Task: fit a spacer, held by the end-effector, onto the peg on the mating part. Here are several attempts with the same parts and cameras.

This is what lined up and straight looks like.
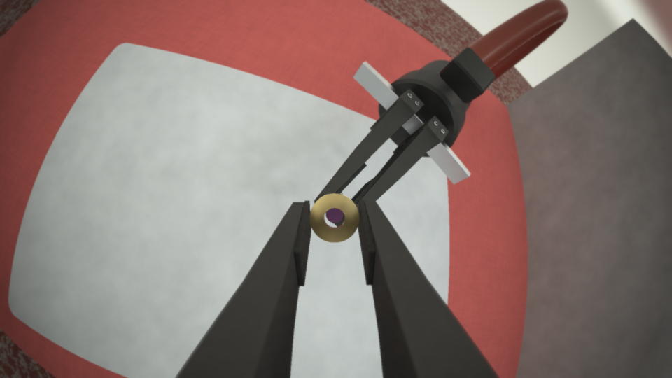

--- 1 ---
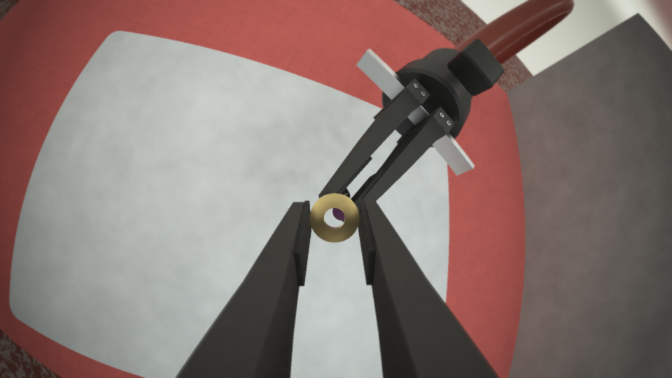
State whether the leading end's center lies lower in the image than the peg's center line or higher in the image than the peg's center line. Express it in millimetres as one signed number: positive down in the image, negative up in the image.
1.1
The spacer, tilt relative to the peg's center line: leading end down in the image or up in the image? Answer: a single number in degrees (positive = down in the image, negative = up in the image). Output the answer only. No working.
4
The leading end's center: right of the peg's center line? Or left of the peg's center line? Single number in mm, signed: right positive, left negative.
-3.6
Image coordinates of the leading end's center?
(334, 217)

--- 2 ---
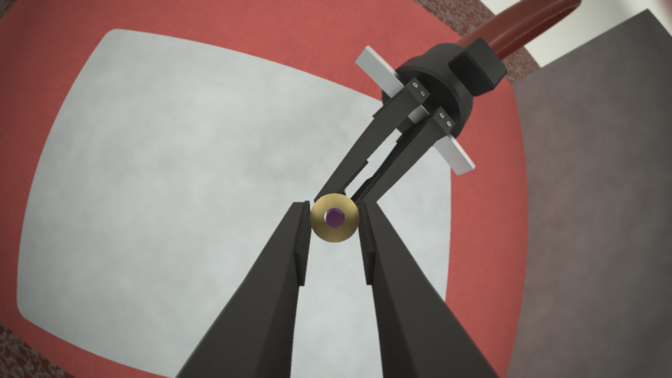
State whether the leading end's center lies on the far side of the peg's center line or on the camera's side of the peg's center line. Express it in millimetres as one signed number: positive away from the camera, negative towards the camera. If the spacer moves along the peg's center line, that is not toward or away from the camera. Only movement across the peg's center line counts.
-3.2
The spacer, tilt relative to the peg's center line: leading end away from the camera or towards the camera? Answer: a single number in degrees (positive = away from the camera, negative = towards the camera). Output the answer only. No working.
7
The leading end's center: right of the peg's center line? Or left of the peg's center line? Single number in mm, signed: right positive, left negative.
-0.1
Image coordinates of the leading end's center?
(334, 217)

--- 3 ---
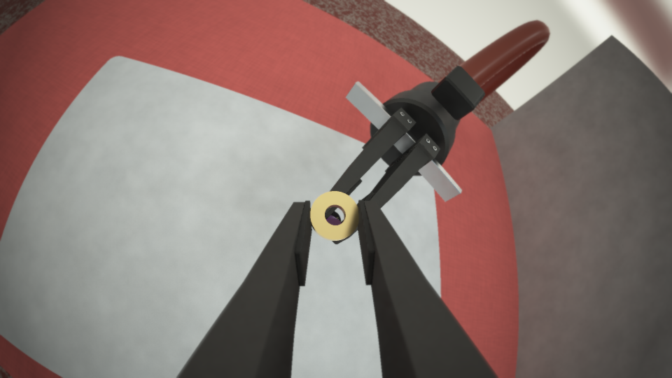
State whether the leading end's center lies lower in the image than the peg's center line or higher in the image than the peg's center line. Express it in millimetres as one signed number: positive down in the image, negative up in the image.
-5.5
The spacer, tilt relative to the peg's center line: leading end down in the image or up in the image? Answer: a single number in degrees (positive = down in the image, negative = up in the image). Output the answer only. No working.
14
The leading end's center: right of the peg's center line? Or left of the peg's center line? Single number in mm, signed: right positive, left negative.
-0.3
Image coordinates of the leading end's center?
(333, 216)

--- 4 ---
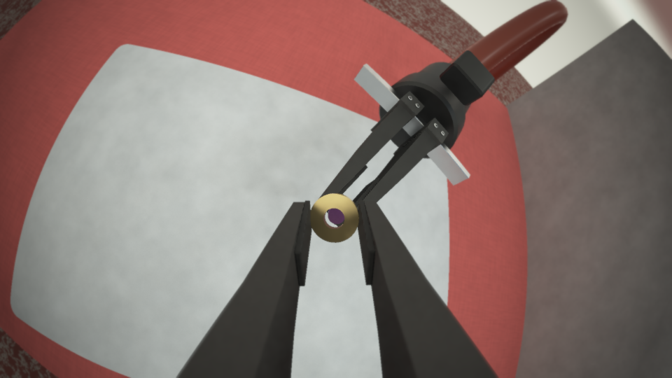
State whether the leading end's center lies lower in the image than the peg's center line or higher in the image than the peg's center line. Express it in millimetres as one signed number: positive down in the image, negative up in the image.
-1.1
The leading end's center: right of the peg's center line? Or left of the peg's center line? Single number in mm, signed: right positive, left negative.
-0.7
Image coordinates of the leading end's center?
(335, 217)

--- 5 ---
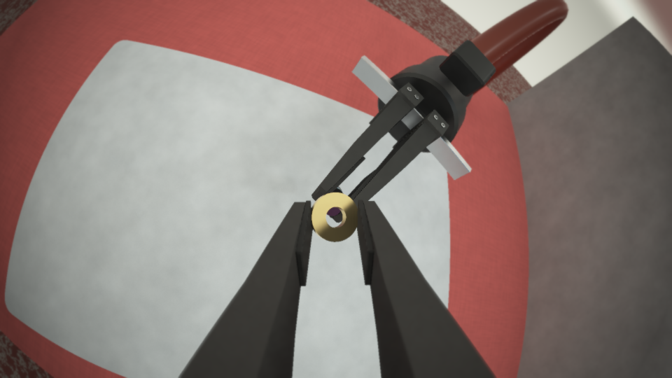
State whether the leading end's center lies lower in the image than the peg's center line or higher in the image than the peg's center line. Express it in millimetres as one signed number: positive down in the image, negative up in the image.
4.0
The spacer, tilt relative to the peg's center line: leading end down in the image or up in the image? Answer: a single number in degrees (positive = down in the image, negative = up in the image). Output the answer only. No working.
7
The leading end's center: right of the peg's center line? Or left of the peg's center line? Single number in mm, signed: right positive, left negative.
0.5
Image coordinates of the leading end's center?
(333, 217)

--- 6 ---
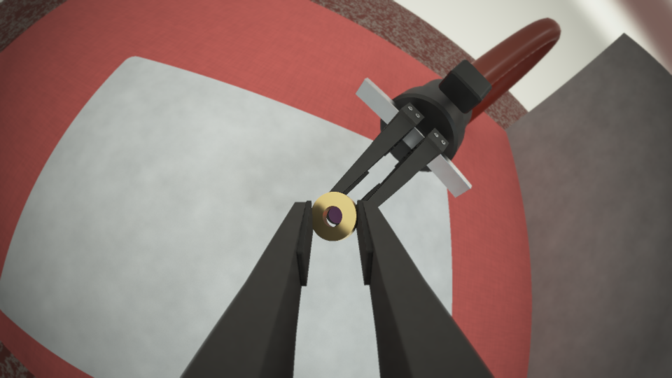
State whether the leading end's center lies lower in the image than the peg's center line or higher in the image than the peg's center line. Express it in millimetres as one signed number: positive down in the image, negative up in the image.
1.0
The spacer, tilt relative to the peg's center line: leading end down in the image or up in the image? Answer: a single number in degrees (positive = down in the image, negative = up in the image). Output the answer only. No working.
5
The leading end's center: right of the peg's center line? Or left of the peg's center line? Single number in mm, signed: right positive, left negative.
-0.9
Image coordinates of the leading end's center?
(335, 216)

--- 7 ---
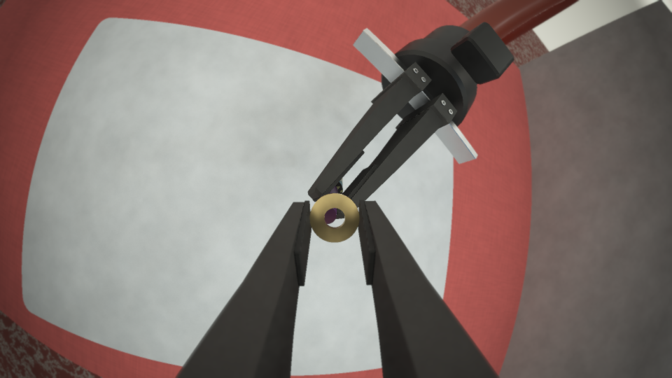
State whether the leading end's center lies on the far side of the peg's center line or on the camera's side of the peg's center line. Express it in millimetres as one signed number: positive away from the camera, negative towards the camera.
-0.6
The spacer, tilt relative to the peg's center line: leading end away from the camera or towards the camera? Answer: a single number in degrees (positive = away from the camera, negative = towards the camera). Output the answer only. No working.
12
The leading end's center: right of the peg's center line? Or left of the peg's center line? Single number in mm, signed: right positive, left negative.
3.6
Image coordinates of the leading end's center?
(334, 217)
